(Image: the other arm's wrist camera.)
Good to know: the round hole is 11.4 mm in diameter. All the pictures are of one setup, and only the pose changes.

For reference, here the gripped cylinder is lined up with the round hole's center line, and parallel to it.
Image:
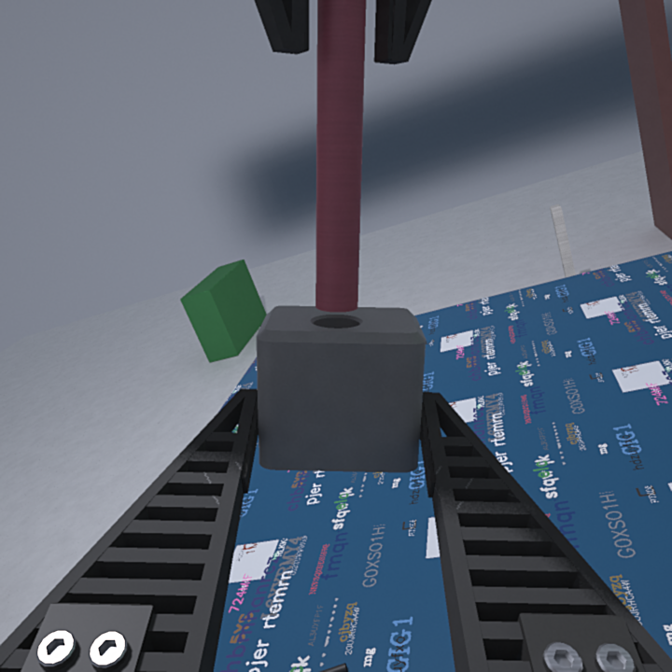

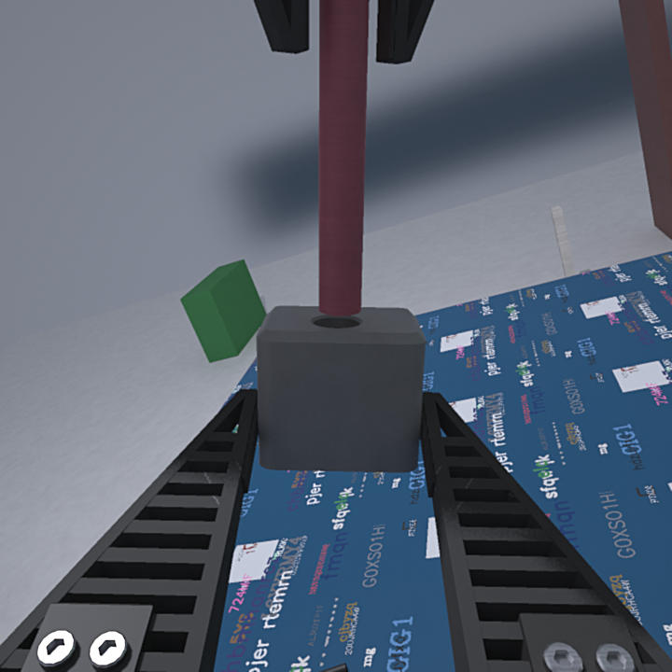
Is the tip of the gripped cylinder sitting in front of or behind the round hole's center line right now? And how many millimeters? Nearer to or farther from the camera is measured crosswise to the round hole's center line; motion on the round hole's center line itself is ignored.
1.4 mm in front

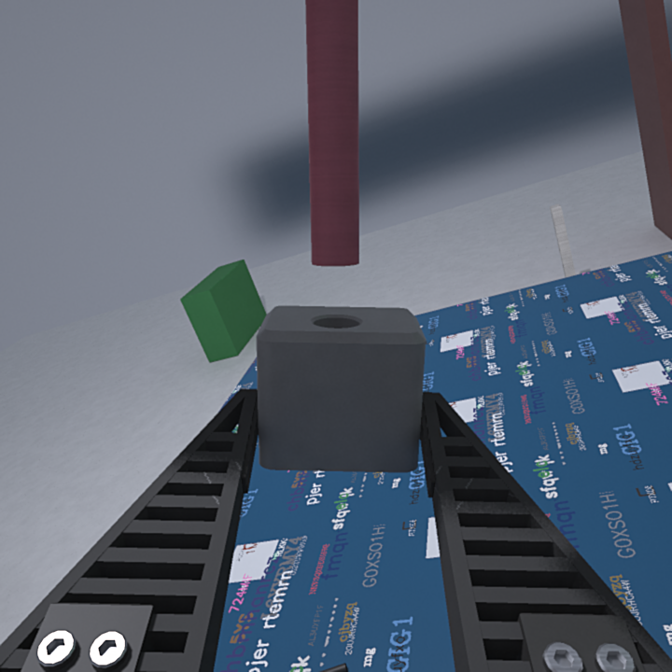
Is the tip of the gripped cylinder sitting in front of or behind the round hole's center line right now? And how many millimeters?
13.2 mm in front
